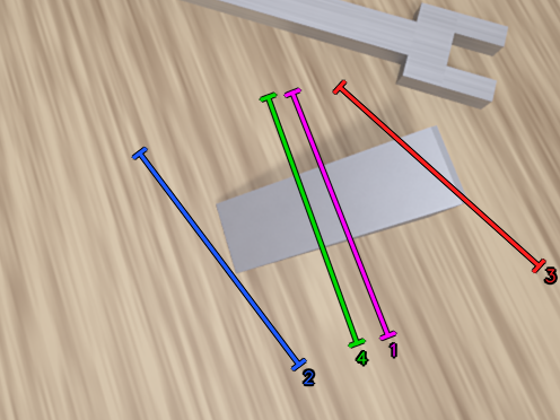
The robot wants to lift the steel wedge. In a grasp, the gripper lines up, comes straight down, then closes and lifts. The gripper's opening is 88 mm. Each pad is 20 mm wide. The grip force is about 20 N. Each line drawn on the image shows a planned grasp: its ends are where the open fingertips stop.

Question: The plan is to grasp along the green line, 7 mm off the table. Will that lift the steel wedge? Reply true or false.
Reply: true
